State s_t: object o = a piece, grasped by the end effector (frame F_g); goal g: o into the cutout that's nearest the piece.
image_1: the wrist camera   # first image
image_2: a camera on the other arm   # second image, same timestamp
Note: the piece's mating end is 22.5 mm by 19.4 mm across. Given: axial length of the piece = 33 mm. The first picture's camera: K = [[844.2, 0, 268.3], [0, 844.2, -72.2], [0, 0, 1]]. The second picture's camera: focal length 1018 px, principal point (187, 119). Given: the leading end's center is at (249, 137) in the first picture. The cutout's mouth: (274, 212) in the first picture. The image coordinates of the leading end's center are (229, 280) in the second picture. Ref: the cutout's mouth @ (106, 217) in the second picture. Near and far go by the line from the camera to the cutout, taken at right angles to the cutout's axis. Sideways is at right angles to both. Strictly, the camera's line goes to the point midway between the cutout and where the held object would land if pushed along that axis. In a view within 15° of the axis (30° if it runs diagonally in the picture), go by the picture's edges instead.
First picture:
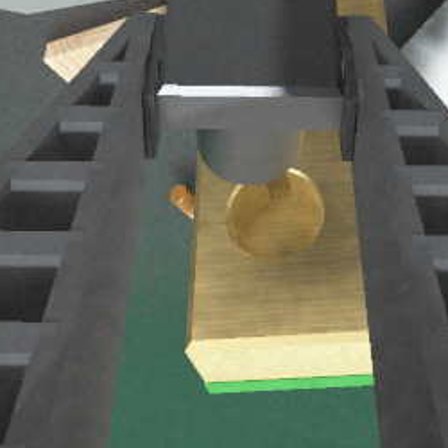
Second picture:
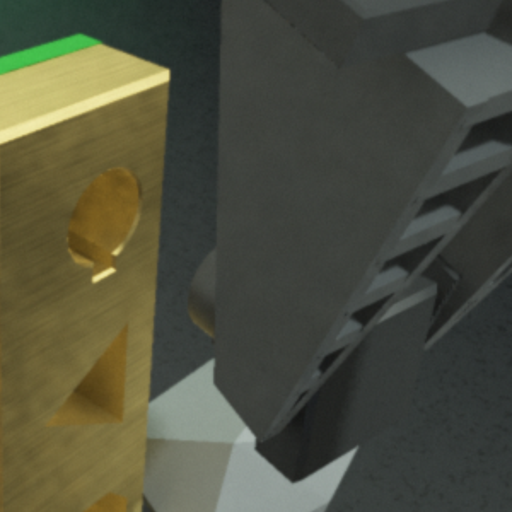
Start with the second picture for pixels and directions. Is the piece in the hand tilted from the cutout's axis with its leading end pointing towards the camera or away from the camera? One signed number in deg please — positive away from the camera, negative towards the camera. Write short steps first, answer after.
If it were straight, the piece would be seen about 61° from end-on
It's seen about 55° from end-on
Its rear end leans 61 - 55 = 6° towards the camera, so its leading end points away from the camera
So: 6

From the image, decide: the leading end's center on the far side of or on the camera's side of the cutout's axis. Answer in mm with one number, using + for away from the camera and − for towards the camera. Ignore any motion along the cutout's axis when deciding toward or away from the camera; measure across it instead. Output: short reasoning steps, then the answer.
The second picture: leading end at (229, 280), cutout at (106, 217)
The first picture: leading end at (249, 137), cutout at (274, 212)
Let g be the gap along the axis, d the offset away from the second picture's camera, and s the offset downward in the second picture
s ≈ 0.0 mm
In the second picture it looks 24.5 mm out along the axis: 0.8 g + 0.59 d = 24.5
In the first picture it looks 0.0 mm across the axis (right is positive): -0.57 d + 0.82 s = 0.0
Solving: g = 30.6 mm, d = 0.0 mm
So: 0.0

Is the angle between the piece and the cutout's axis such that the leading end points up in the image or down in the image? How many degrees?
Up, 8°
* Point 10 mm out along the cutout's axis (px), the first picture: (267, 189)
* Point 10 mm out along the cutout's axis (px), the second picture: (144, 237)
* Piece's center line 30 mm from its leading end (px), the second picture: (355, 374)
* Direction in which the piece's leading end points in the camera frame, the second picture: [-0.63, -0.39, 0.67]
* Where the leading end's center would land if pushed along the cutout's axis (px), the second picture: (106, 217)
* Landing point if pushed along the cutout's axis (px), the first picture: (274, 212)
